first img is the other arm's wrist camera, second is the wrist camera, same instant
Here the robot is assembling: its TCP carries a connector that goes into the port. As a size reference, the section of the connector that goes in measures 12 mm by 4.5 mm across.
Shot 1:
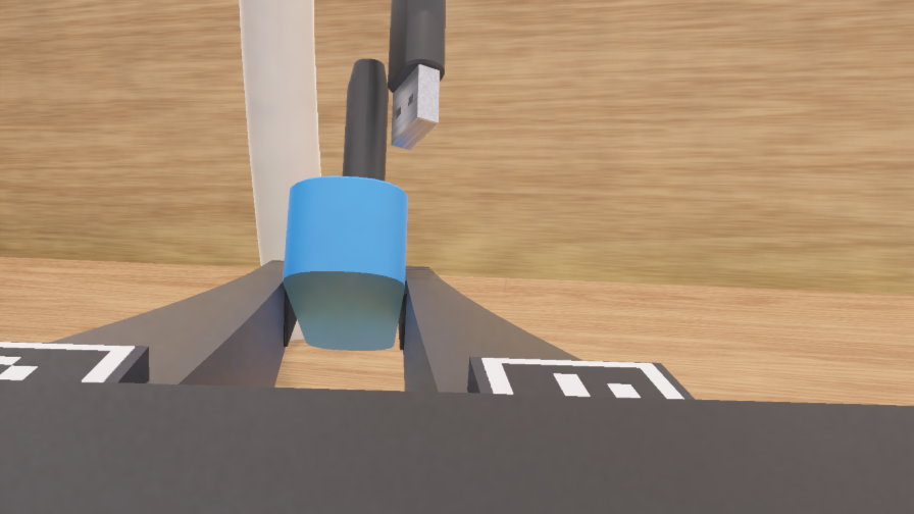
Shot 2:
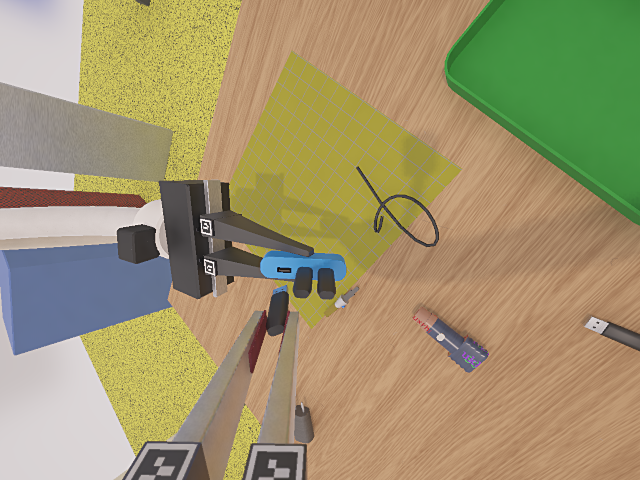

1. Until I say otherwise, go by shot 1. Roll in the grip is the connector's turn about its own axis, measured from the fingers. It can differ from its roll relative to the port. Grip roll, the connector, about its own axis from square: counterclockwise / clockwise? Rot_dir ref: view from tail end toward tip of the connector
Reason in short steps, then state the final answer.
Across its tip, its midline runs from (403, 132) to (424, 138)
Square in the fingers, that would run from (402, 134) to (425, 136)
So it's rolled about 21° counterclockwise
Answer: Counterclockwise

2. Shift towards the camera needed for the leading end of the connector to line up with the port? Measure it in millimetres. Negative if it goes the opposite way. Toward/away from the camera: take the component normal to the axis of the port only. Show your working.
Shot 1: tip at (414, 135), port at (360, 217)
Shot 2: tip at (280, 289), port at (284, 270)
Let g be the gap along the axis, d the offset away from shot 1's camera, and s the offset to the right in shot 1
s ≈ 9.5 mm
In shot 1 it looks 16.3 mm out along the axis: 0.95 g - 0.31 d + 0.01 s = 16.3
In shot 2 it looks 2.9 mm across the axis (right is positive): 0.96 d + 0.29 s = 2.9
Solving: g = 17.1 mm, d = 0.2 mm
Answer: 0.2

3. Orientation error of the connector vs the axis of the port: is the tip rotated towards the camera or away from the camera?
Towards

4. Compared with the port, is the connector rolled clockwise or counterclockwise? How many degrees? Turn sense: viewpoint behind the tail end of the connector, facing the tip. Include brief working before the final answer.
Across its tip, its midline runs from (403, 132) to (424, 138)
Matched to the port, that would run from (402, 134) to (425, 135)
So it's rolled about 23° counterclockwise
Answer: 23° counterclockwise
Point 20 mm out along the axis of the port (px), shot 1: (365, 118)
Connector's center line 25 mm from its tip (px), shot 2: (278, 306)
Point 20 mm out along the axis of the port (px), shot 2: (280, 280)
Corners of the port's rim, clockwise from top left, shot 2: (277, 267), (291, 267), (291, 273), (277, 272)
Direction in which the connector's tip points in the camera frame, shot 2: [-0.10, -0.29, 0.95]
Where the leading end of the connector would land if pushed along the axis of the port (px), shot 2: (284, 280)
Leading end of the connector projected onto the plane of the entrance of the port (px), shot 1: (411, 219)
